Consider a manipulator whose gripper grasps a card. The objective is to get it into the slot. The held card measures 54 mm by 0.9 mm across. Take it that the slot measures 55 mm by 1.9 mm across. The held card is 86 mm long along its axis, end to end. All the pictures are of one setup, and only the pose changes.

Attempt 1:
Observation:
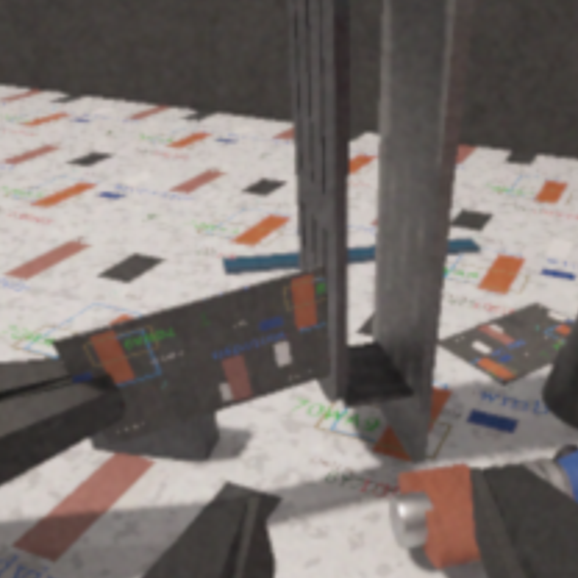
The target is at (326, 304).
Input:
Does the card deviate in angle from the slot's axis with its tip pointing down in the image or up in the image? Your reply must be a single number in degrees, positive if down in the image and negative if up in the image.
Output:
-8
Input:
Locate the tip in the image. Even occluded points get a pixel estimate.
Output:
(327, 325)
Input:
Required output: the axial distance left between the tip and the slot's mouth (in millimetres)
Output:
4.1

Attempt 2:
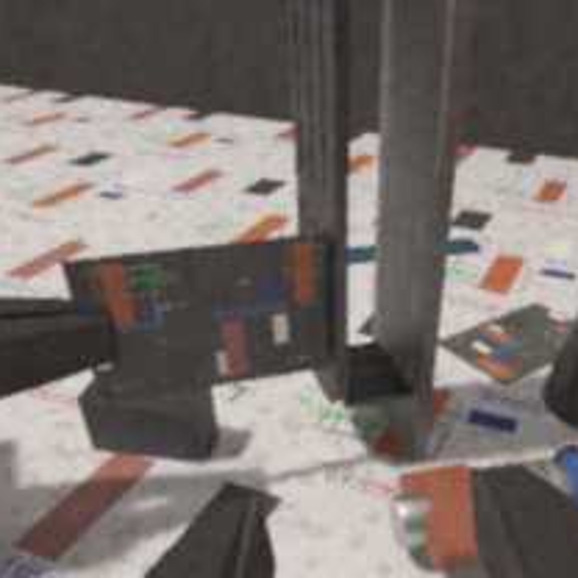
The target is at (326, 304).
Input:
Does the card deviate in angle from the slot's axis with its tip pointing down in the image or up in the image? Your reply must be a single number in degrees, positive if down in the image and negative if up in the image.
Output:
0
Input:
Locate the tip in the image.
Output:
(325, 304)
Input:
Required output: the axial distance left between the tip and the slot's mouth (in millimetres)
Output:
0.1
